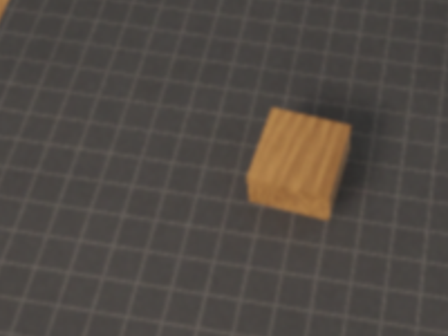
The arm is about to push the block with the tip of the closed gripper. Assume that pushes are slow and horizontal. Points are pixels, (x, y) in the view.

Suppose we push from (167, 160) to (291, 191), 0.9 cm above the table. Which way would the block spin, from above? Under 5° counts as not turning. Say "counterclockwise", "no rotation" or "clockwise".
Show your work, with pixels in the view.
In the view, it goes mostly right.
The center of mass is at (300, 163).
The push's line passes below the center of mass.
Pushing right, below the center of mass, turns it counterclockwise.
Answer: counterclockwise
